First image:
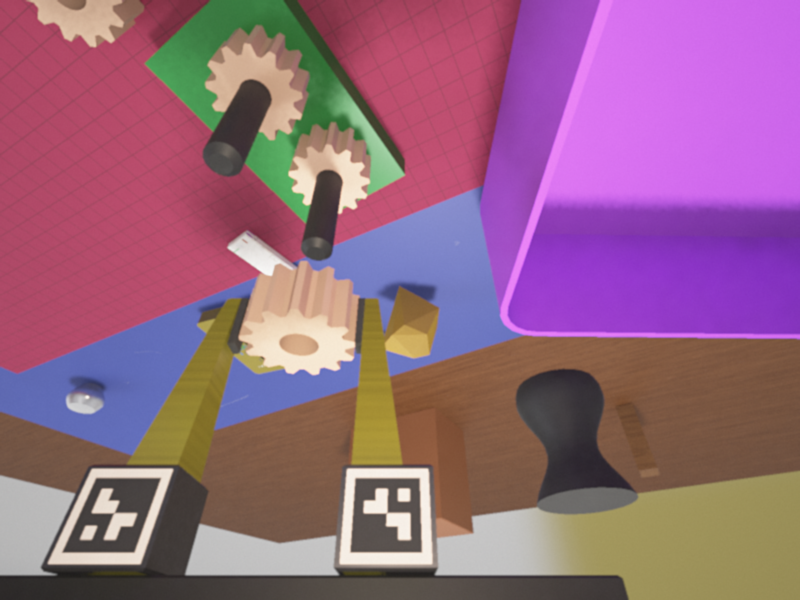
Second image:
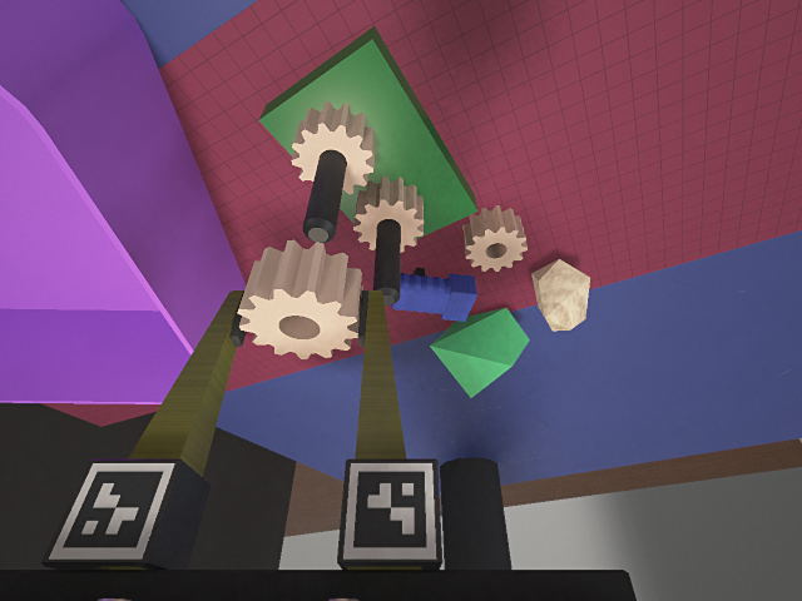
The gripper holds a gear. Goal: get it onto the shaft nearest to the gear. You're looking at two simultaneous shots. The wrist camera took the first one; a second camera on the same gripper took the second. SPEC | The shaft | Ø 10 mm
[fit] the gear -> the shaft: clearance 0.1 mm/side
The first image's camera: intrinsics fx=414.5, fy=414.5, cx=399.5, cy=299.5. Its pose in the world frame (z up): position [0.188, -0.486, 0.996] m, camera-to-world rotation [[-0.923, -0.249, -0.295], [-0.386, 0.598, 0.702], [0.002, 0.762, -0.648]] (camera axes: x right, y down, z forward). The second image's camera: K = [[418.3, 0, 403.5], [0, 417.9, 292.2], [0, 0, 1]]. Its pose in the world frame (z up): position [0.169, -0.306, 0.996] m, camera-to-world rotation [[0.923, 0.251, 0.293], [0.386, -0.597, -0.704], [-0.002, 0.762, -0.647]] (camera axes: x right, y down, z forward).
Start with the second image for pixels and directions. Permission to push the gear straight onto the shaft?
Yes. It's lined up and straight, so push it straight on.
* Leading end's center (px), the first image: [307, 298]
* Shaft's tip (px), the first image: [315, 253]
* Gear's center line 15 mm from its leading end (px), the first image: [299, 342]
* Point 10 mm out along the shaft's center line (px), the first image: [311, 277]
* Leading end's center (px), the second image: [309, 280]
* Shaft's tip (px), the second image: [318, 235]
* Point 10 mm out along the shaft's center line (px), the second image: [313, 258]
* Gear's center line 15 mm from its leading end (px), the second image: [300, 325]
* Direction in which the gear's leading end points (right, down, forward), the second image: [0.01, -0.76, 0.65]
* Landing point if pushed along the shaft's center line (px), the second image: [318, 235]
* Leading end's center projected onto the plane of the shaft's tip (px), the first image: [315, 253]
